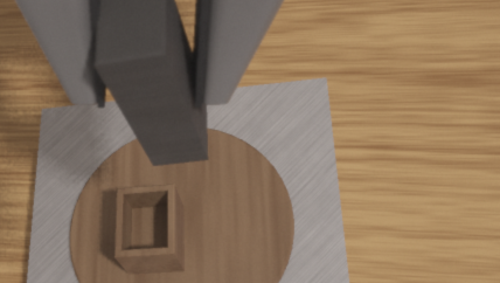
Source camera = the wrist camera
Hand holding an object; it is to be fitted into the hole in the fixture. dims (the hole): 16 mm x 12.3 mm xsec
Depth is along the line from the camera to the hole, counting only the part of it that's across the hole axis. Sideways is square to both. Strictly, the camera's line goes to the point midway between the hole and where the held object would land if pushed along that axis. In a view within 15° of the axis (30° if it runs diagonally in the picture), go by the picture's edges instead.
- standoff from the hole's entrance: 50 mm
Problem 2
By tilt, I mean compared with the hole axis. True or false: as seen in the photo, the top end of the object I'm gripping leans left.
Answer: True
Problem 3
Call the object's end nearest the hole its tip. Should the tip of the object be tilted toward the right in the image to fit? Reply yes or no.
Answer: no
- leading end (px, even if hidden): (180, 130)
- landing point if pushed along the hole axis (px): (212, 224)
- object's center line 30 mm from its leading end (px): (135, 29)
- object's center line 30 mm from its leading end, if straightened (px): (146, 28)
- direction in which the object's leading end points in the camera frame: [0.26, 0.37, 0.89]
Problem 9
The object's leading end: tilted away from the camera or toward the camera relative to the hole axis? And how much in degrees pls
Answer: toward, 1.4 deg
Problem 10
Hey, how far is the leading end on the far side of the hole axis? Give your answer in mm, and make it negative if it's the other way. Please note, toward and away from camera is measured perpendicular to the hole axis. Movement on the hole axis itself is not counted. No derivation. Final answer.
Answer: -10
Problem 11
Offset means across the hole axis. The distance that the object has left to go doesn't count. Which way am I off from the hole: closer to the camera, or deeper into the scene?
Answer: Closer to the camera.
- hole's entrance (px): (144, 219)
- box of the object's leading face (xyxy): [156, 97, 206, 164]
